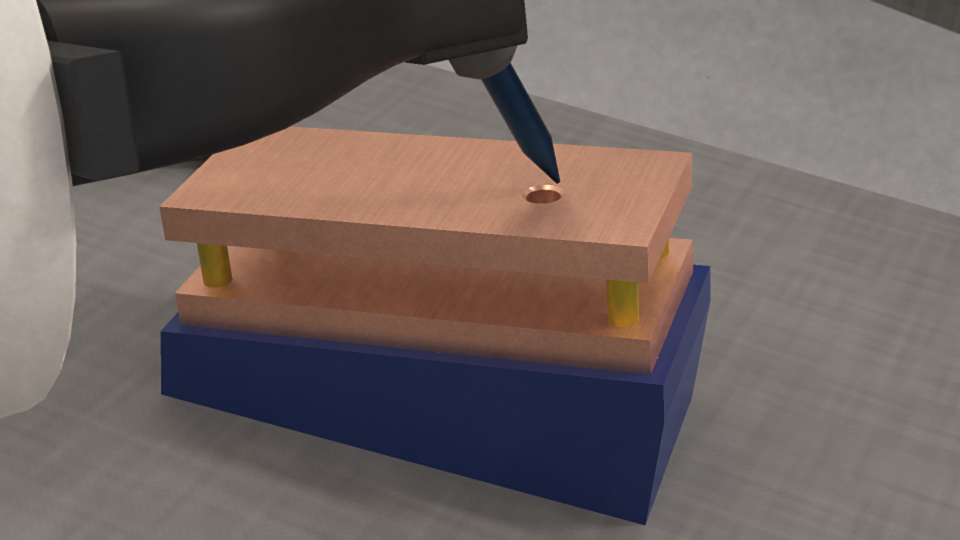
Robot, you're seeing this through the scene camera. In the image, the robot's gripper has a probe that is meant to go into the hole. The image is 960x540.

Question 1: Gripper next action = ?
Tilt the probe's tail end 23 degrees to the right and 5 degrees away from the viewer, pivoting on its tip. Move the probe 3 mm to the left and 2 mm toward the viewer. Then push it straight in.
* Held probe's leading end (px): (558,182)
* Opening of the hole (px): (543,194)
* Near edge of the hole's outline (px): (543,202)
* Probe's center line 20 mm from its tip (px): (503,84)
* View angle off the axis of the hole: 64 degrees
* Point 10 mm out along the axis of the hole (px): (539,137)
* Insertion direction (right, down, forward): [0.07, 0.88, 0.48]
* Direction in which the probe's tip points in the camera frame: [0.46, 0.74, 0.49]
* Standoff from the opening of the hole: 1 mm
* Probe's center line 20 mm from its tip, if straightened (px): (552,67)
